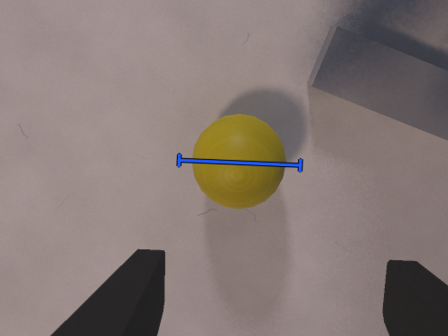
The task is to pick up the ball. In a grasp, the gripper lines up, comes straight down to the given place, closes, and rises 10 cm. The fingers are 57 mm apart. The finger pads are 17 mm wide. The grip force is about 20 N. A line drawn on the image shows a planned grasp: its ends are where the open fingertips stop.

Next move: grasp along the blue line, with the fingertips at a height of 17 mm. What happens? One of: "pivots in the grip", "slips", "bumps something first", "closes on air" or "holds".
holds
